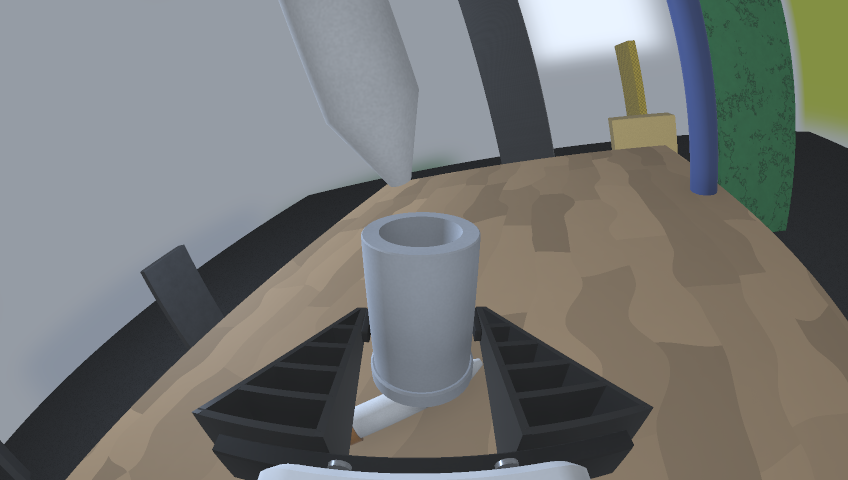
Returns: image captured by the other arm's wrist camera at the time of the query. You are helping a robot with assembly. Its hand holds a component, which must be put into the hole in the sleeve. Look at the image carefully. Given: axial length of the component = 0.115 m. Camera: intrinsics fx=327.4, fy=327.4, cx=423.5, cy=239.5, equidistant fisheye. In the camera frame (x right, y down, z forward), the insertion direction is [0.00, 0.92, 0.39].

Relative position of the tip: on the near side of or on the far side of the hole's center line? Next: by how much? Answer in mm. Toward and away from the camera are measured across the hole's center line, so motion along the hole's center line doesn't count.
Near side, 10.7 mm
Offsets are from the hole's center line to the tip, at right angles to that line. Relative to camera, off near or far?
Near
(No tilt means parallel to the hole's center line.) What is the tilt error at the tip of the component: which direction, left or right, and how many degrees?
Right, 17.4°
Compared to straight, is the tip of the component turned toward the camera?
No
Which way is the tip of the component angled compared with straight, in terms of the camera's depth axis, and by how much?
Away from the camera, 8.4°
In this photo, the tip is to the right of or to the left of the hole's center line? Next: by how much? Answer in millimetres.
Left, 5.5 mm
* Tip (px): [400, 181]
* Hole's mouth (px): [420, 230]
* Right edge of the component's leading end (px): [411, 178]
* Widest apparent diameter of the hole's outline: 84 px
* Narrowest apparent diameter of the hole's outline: 30 px
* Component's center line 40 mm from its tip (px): [345, 33]
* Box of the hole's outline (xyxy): [378, 216, 462, 247]
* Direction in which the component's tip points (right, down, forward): [0.30, 0.81, 0.51]
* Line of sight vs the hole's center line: 69.0°
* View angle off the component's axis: 70.7°
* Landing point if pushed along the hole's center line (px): [402, 244]
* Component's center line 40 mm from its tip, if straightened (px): [398, 26]
